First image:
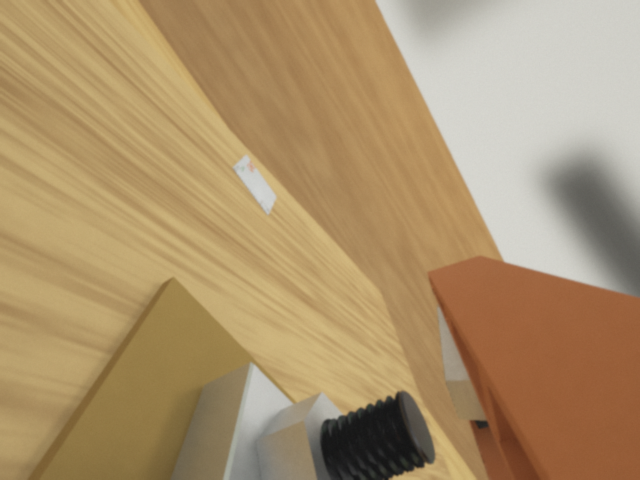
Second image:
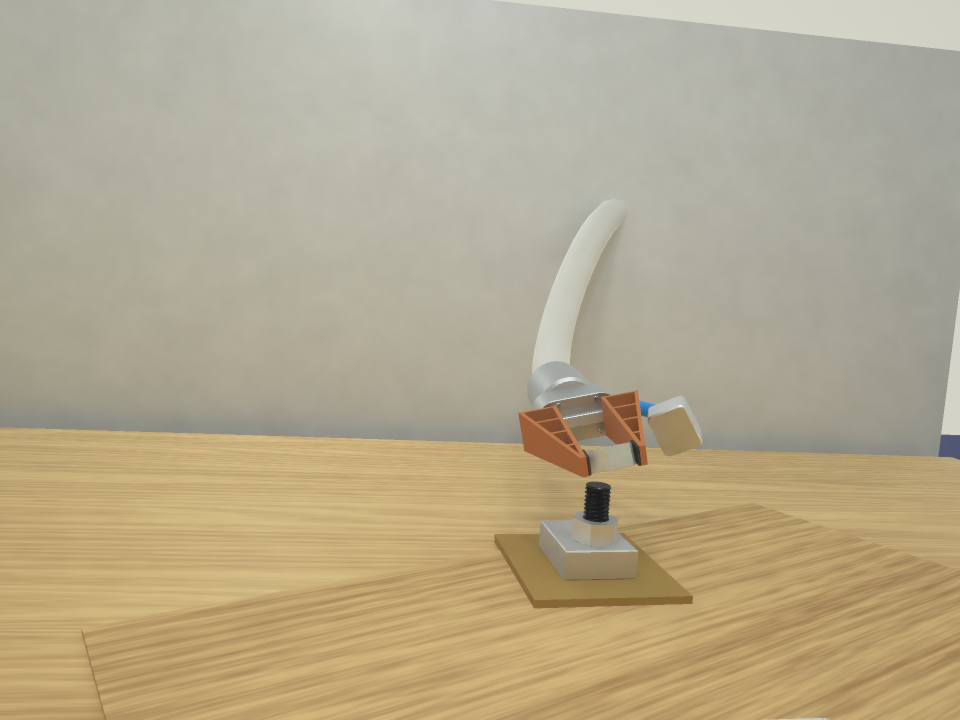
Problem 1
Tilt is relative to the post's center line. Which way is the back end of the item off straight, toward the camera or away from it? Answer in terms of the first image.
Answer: Toward the camera, by 2°.
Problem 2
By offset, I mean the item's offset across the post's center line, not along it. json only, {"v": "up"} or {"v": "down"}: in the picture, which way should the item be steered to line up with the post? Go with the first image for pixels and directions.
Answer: {"v": "down"}
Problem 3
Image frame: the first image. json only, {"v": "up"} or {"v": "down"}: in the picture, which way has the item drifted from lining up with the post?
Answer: {"v": "up"}
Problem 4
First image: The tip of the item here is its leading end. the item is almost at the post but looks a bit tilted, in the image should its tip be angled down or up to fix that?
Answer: its tip should be angled down.
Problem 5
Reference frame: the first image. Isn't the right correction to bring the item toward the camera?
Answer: Yes
